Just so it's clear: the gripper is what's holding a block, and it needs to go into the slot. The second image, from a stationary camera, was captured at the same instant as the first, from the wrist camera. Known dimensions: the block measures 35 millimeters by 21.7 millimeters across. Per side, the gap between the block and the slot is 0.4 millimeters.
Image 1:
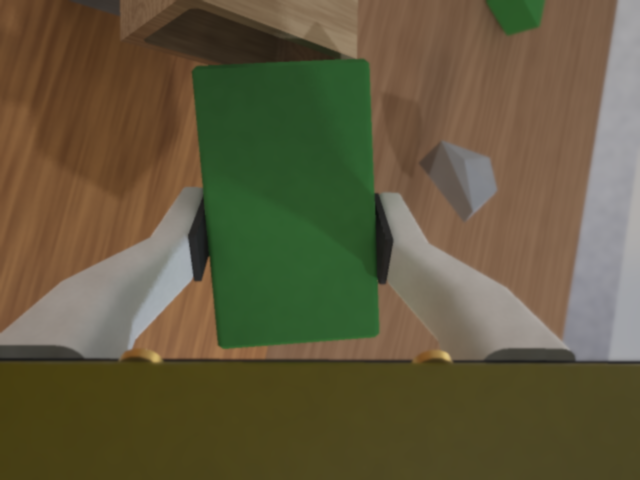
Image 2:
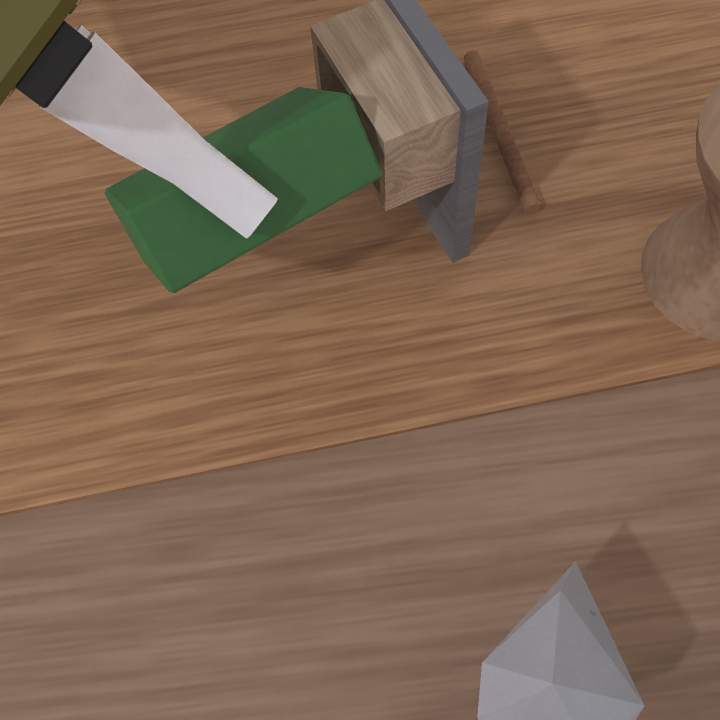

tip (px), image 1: (282, 73)
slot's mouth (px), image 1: (243, 50)
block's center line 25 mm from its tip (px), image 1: (289, 189)
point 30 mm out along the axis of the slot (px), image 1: (243, 189)
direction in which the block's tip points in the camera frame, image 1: [-0.06, -0.99, -0.15]
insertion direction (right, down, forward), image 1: [0.02, -1.00, -0.06]
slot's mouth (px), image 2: (348, 120)
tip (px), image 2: (340, 128)
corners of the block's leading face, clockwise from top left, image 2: (302, 88), (349, 95), (382, 172), (333, 157)
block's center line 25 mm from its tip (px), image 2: (254, 175)
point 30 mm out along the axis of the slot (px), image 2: (241, 164)
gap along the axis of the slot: 5 mm
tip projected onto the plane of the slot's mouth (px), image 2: (358, 121)
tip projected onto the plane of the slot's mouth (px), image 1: (282, 51)
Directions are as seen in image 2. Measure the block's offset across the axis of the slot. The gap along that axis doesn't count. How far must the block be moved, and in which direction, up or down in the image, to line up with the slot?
1 mm up
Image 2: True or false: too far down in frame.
True
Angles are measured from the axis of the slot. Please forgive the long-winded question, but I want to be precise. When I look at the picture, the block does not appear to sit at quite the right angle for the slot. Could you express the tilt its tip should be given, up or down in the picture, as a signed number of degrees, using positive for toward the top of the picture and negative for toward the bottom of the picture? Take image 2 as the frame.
-6°
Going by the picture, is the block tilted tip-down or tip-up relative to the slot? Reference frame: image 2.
tip-up
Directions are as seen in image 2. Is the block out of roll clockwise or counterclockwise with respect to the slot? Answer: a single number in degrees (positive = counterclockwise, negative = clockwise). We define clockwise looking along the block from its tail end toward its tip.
40
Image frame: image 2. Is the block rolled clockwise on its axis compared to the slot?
no
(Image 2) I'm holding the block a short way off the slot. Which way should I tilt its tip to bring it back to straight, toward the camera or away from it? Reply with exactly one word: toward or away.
toward
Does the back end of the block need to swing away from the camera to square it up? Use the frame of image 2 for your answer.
Yes
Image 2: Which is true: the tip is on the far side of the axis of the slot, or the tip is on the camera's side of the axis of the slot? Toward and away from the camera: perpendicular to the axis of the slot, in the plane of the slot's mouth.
camera's side
